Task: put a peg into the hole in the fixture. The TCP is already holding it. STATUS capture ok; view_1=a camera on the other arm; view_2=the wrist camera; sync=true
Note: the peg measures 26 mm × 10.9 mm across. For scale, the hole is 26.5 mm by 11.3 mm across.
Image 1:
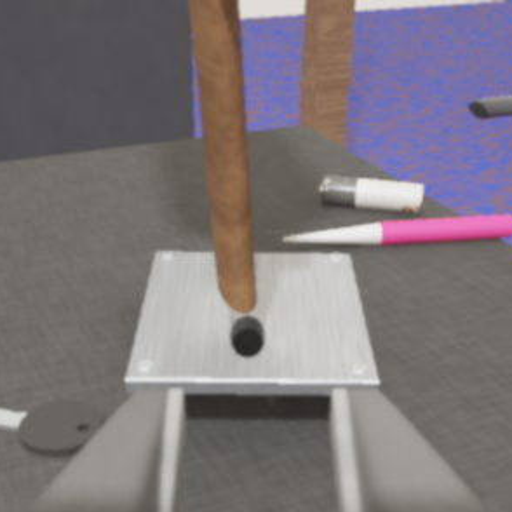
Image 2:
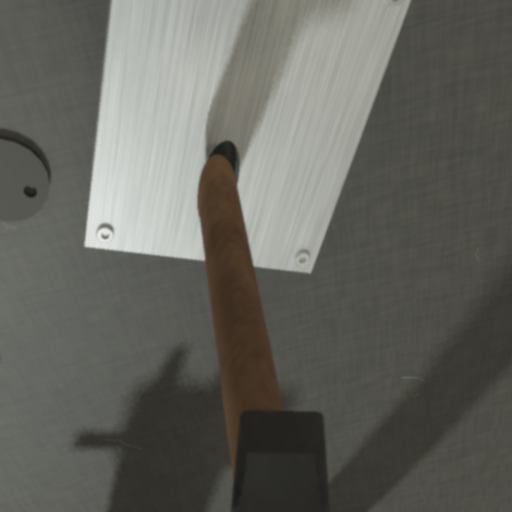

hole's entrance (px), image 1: [247, 335]
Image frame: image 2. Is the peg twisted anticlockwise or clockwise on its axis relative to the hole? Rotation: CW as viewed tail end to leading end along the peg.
anticlockwise
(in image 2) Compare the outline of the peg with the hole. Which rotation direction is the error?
Counterclockwise
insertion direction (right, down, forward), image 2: [-0.23, -0.66, 0.72]
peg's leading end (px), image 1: [236, 289]
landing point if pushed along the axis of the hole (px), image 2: [207, 175]
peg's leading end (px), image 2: [217, 199]
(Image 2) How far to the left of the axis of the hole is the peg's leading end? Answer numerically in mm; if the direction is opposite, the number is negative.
1.6
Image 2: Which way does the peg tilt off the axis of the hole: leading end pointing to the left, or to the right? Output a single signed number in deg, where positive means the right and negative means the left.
7
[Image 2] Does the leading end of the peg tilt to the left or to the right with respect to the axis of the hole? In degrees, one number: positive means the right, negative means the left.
7
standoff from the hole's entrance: 15.0 mm
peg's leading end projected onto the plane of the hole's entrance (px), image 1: [236, 331]
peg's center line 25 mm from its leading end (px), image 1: [230, 217]
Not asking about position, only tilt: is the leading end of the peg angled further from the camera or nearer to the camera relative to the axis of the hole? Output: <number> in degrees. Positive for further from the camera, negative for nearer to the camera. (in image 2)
-4
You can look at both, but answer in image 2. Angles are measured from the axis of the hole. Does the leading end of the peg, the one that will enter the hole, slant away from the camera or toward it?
toward
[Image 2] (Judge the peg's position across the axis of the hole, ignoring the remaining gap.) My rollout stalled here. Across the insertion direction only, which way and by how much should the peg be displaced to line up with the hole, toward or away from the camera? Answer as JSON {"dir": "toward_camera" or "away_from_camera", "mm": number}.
{"dir": "away_from_camera", "mm": 4.0}
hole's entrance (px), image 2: [218, 185]
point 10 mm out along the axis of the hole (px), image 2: [224, 200]
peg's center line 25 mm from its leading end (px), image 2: [227, 256]
